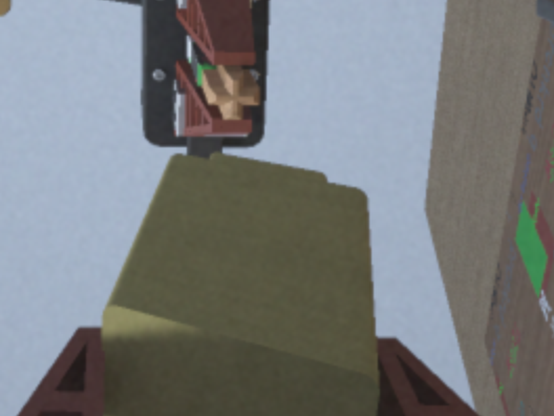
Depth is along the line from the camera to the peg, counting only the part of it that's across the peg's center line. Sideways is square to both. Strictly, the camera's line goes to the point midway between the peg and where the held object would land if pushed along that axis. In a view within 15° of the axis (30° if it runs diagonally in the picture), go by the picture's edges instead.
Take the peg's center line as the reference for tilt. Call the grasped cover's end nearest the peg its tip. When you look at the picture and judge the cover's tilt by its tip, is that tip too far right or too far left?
The tip is too far right.
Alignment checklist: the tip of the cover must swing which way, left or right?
left
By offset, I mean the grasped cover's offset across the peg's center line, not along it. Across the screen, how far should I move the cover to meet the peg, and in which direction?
4.2 mm to the right
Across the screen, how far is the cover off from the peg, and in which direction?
4.2 mm to the left
